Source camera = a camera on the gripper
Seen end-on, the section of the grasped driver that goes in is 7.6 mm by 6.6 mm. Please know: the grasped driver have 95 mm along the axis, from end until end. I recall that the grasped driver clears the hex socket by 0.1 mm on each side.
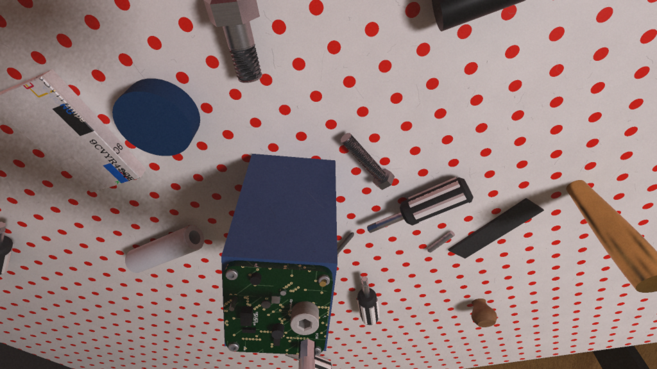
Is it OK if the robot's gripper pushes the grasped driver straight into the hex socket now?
Not yet. Turn the grasped driver 3° clockwise, as seen from its back end. Move the grasped driver 2 mm to the left and 15 mm further from the camera. Then guide it straight in.

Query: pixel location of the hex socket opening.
[304, 325]

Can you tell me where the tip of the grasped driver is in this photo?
[307, 343]

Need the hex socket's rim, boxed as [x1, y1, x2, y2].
[298, 320, 310, 329]

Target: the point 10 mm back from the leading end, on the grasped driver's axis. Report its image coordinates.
[306, 361]

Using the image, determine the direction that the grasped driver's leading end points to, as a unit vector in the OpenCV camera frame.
[-0.03, -0.39, 0.92]

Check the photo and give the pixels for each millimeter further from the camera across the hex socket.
1.3

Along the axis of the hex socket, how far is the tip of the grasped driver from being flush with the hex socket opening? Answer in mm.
25 mm

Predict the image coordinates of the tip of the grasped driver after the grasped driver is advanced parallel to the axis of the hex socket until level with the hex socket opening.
[308, 305]

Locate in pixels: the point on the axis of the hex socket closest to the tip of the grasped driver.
[302, 364]

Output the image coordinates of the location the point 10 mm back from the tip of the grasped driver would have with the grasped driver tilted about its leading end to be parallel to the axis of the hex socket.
[306, 361]
